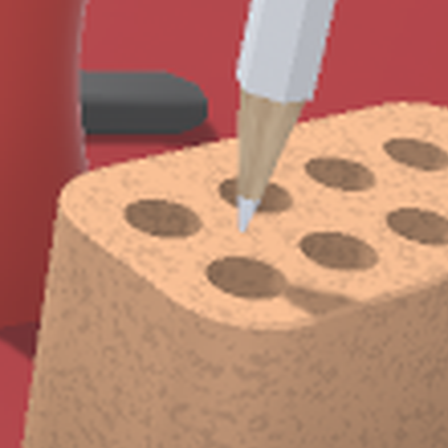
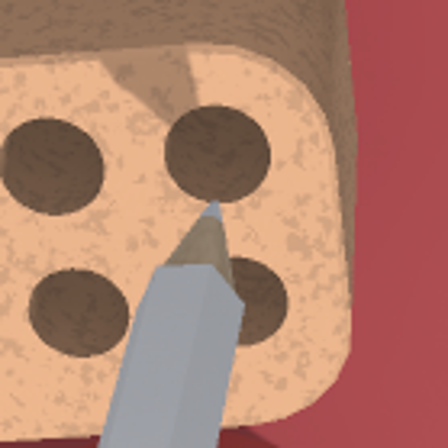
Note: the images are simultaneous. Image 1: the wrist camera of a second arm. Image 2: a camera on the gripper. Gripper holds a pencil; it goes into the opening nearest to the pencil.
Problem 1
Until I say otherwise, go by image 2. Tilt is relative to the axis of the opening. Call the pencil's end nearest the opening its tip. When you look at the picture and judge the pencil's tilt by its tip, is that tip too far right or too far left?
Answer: The tip is too far right.
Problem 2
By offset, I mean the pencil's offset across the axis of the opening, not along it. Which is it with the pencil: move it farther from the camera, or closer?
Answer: Move it closer to the camera, 3 mm.
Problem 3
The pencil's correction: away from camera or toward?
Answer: Toward the camera.
